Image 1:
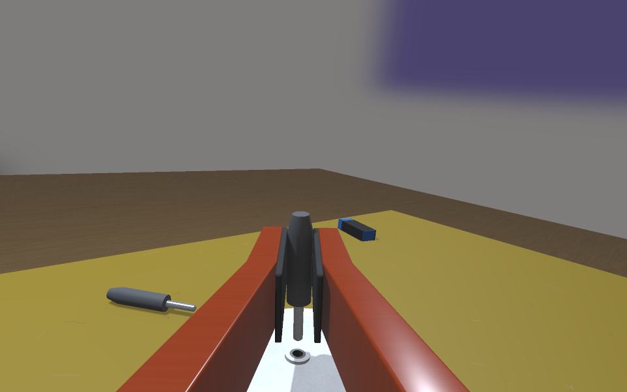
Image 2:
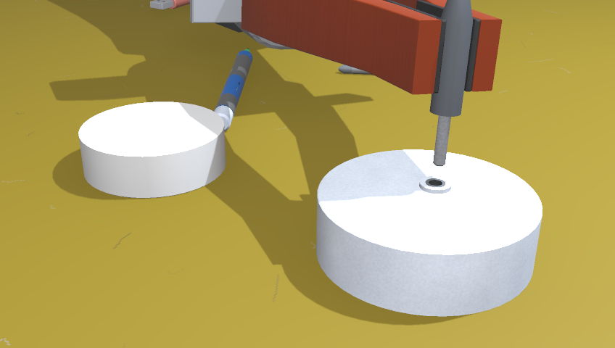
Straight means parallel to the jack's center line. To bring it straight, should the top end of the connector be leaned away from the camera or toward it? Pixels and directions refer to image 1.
Lean it 4.0 degrees away from the camera.

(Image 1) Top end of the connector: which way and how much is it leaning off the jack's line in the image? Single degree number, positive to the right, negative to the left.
-3.8°

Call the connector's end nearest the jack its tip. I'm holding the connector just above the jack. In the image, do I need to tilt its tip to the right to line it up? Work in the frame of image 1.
No

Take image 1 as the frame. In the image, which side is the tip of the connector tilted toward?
Right
